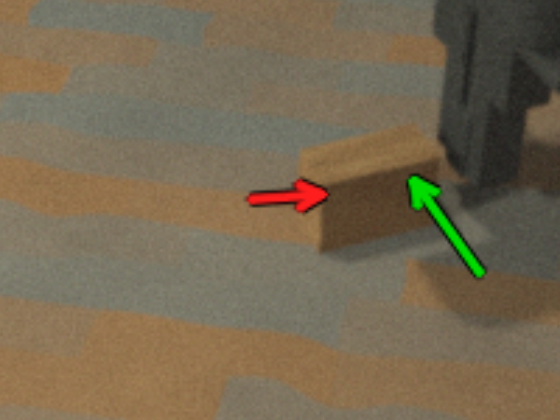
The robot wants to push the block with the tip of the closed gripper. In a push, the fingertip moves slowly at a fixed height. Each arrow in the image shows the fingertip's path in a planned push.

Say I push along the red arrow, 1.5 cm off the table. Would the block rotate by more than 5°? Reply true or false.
false
